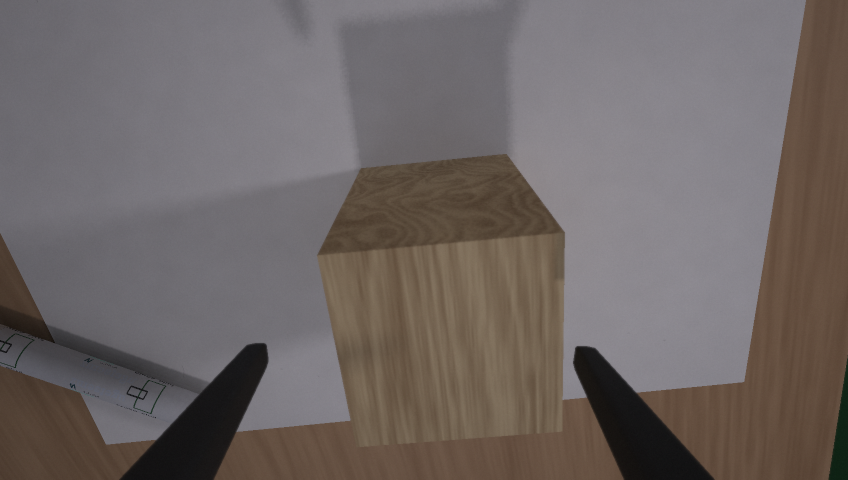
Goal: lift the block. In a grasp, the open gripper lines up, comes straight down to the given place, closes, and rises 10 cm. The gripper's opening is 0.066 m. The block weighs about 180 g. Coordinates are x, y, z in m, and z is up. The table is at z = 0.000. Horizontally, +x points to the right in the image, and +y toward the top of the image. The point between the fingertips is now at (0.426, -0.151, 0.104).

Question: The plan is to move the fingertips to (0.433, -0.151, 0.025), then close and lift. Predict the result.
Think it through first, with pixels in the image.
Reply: Open fingertips: (350, 225) and (530, 226)
Their height above the table: 0.025 m
Way in: clear.
The fingers overlap it by 0.060 m from their tips.
Width at the pads: 0.059 m
Once gripped, the pads press on it about 5° from head-on.
Weight: about 180 g
Center of mass: (443, 276), 0.012 m horizontally from the middle of where it's gripped
The pads can hold that.
Answer: It's held firmly, and lifts cleanly.
